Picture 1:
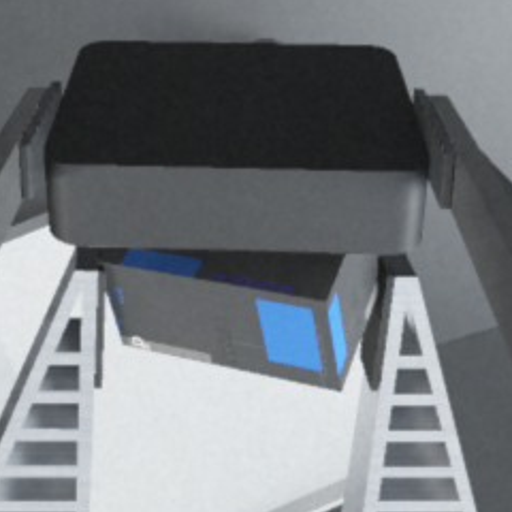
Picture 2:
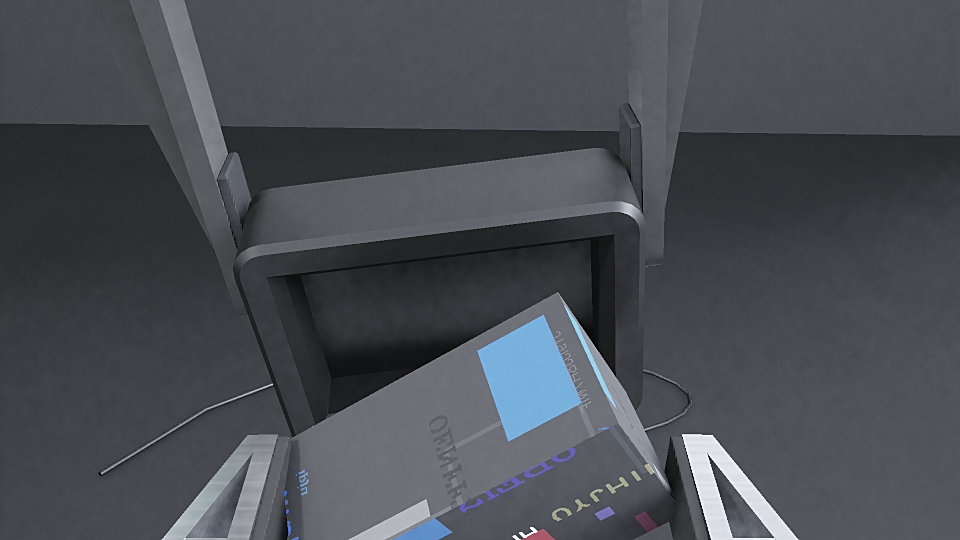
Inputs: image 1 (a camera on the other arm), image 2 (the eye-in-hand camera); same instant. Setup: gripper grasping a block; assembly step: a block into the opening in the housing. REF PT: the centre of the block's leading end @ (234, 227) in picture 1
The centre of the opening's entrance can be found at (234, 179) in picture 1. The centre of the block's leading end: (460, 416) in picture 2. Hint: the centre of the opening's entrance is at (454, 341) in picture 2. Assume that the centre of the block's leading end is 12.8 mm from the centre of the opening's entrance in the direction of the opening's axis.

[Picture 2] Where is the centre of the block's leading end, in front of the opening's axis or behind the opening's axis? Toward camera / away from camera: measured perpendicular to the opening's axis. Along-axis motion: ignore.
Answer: Behind

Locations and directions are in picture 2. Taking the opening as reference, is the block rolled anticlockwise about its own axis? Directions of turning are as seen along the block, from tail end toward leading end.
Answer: Yes

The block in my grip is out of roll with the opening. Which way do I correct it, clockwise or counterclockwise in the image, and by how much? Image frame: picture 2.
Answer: Clockwise, by 22°.

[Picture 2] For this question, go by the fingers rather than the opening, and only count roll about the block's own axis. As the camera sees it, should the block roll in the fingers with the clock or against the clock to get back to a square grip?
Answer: with the clock

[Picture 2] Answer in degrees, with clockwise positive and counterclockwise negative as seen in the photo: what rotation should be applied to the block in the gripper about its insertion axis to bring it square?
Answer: +27°

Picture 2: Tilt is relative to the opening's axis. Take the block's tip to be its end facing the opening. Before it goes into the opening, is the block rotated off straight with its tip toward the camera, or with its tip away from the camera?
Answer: It's rotated with its tip toward the camera.

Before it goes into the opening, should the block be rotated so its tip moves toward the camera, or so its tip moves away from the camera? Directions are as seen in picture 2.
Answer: It should be rotated so its tip moves away from the camera.

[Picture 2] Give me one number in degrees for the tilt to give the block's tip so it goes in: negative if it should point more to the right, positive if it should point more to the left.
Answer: -11°
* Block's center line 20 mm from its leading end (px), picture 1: (250, 304)
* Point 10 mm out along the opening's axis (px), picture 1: (234, 226)
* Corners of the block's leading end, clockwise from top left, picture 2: (278, 444), (557, 291), (625, 391), (381, 518)
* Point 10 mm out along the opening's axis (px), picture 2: (457, 387)
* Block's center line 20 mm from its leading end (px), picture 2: (496, 534)
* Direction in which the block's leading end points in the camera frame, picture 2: [-0.25, -0.66, 0.70]
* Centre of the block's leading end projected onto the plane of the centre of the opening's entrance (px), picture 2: (456, 356)
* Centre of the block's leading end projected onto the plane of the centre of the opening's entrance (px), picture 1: (235, 169)

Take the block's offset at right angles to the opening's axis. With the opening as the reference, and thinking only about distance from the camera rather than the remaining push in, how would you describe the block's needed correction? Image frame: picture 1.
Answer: Closer to the camera
